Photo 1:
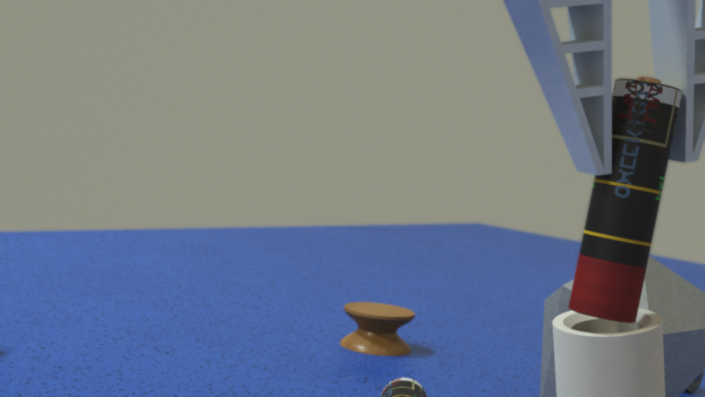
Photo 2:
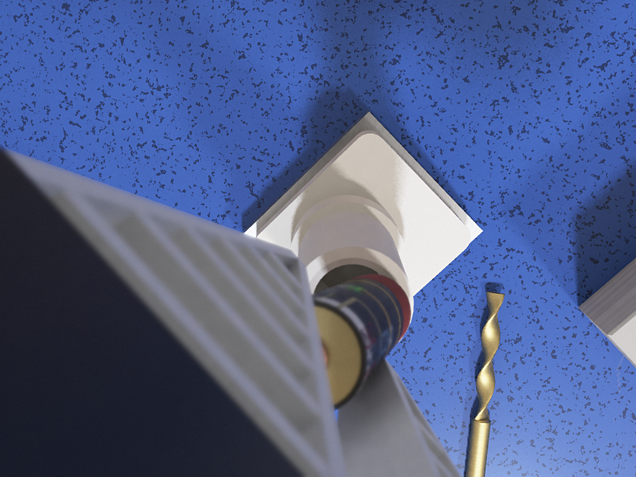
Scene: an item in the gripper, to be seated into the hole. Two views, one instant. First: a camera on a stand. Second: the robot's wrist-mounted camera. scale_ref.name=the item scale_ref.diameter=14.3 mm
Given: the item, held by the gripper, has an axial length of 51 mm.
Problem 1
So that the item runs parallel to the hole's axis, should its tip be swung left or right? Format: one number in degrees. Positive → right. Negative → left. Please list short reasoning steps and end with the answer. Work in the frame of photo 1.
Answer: Tip at [601, 316]
50 mm back along its center line: [648, 84]
If it were straight, that would be at [589, 80]
The difference has a component of 59.3 px right
At about 4.93 px/mm, that's 59.3 / 4.93 = 12.0 mm
Its rear end leans asin(12.0 / 50) = 14° that way, so its tip points left
Answer: 14
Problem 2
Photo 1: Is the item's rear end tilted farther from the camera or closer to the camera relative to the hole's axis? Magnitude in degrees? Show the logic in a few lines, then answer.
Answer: If it were straight, the item would be seen about 74° from end-on
It's seen about 85° from end-on
Its rear end leans 85 - 74 = 11° farther from the camera, so its tip points closer to the camera
Answer: farther, 11°
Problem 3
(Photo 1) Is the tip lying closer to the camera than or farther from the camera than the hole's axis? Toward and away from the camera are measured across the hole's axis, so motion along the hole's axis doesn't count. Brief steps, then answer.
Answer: Photo 1: tip at [601, 316], hole at [606, 320]
Photo 2: tip at [373, 311], hole at [352, 305]
Let g be the gap along the axis, d the offset away from photo 1's camera, and s the offset to the right in photo 1
s ≈ -1.1 mm
In photo 1 it looks 1.0 mm out along the axis: 0.96 g + 0.28 d = 1.0
In photo 2 it looks 3.7 mm across the axis (right is positive): -1.0 d - 0.04 s = 3.7
Solving: g = 2.1 mm, d = -3.7 mm
Answer: closer
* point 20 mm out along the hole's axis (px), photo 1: [602, 229]
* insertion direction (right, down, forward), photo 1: [0.08, 0.98, 0.17]
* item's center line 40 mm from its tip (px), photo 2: [326, 345]
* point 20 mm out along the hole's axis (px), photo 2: [356, 344]
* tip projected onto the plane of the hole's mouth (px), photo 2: [372, 308]
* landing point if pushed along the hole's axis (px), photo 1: [601, 325]
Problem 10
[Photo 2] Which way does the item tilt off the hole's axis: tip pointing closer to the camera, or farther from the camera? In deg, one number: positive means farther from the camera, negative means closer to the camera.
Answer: 14
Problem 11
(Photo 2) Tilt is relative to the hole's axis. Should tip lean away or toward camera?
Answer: toward
